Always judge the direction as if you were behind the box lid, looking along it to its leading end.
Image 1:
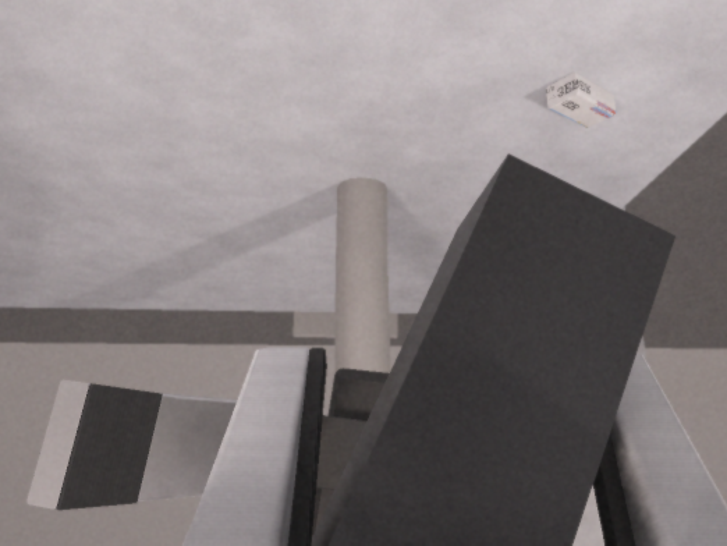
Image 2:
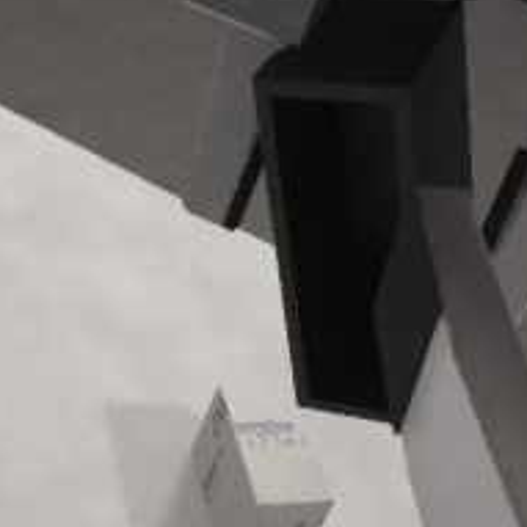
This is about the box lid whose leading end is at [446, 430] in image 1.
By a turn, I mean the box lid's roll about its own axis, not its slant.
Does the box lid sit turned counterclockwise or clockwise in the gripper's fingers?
Clockwise
